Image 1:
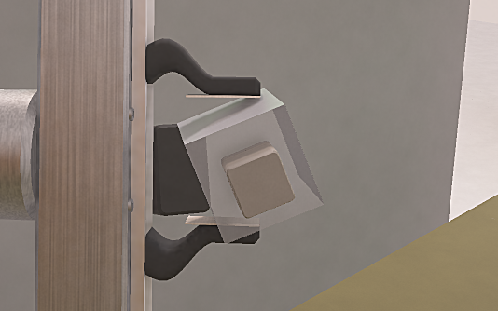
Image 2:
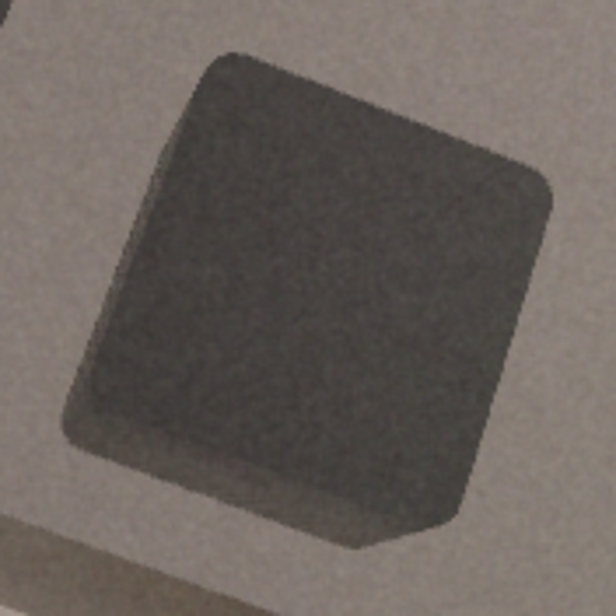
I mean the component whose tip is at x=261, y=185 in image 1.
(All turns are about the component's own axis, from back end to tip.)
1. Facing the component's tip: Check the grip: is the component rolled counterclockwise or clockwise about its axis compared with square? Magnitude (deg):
Counterclockwise, 23°

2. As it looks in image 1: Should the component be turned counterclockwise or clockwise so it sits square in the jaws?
Clockwise

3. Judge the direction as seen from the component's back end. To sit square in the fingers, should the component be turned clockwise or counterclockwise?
Counterclockwise
